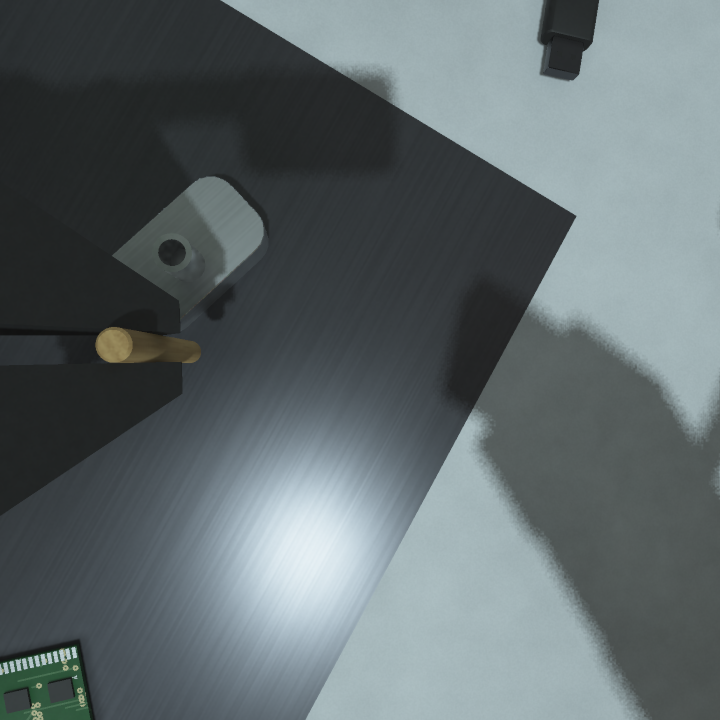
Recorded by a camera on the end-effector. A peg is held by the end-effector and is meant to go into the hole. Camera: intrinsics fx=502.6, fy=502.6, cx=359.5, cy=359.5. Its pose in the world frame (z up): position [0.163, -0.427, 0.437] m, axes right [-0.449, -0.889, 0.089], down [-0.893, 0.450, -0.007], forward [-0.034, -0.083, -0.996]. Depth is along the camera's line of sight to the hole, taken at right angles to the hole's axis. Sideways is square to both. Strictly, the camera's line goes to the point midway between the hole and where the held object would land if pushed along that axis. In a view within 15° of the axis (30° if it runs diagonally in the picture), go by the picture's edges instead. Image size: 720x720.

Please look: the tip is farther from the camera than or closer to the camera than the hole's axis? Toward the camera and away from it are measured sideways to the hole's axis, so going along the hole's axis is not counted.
Closer
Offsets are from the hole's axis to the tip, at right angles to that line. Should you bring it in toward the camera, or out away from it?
Out away from it
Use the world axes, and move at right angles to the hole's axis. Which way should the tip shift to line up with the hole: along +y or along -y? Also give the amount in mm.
7.6 mm -y
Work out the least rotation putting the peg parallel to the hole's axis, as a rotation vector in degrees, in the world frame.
[0, 0, 0]
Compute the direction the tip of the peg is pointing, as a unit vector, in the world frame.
[0.00, 0.00, -1.00]
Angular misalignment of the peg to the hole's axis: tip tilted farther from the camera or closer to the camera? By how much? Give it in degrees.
0°
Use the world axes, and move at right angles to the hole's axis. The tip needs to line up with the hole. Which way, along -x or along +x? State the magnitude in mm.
28.0 mm +x
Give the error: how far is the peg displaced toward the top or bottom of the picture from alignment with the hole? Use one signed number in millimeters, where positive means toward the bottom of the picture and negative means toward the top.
+23.3 mm
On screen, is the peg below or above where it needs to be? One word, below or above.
below
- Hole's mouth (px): [172, 252]
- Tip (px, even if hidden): [190, 351]
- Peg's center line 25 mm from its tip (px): [163, 349]
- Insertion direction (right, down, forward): [-0.09, 0.01, 1.00]
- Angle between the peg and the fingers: 44°
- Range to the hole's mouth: 15.6 cm
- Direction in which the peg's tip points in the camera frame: [-0.09, 0.01, 1.00]
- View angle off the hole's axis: 19°
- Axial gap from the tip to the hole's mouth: 3.0 mm
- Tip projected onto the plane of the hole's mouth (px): [192, 352]
